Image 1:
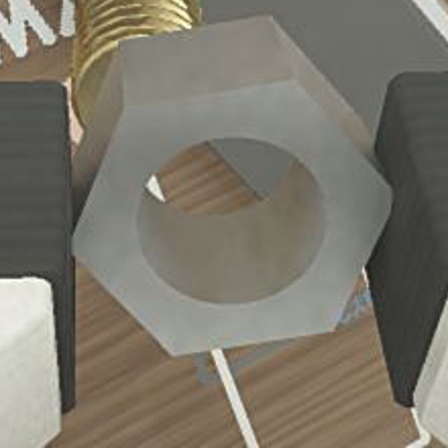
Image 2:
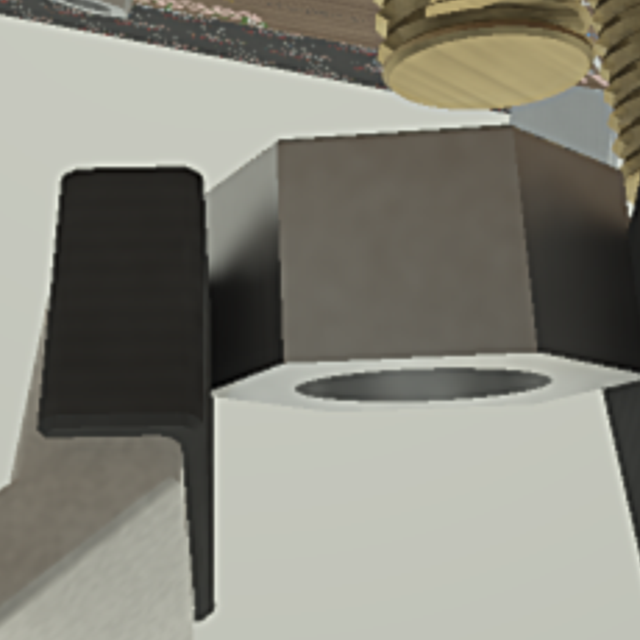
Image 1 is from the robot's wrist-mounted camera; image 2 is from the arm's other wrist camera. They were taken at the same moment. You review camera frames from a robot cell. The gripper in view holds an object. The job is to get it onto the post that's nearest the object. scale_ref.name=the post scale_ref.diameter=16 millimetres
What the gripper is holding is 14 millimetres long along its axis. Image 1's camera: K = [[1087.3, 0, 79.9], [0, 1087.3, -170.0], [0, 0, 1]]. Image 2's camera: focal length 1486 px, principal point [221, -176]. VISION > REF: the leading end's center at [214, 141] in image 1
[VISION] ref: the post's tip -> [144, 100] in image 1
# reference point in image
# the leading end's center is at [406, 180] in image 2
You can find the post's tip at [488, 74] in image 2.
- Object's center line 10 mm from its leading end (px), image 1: [226, 199]
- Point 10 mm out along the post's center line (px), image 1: [148, 155]
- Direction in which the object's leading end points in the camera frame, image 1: [0.00, -0.25, 0.97]
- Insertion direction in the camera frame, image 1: [0.01, -0.31, 0.95]
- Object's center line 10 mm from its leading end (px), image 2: [418, 329]
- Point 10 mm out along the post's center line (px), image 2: [505, 209]
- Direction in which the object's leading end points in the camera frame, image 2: [-0.02, -0.88, 0.47]
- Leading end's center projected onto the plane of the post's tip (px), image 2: [397, 77]
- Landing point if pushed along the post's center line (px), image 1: [206, 99]

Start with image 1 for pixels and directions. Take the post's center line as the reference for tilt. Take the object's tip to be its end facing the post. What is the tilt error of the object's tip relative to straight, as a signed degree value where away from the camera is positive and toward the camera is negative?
+4°

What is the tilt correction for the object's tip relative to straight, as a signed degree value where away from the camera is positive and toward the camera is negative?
-4°

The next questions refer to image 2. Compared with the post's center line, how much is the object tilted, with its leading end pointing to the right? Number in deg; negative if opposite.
1
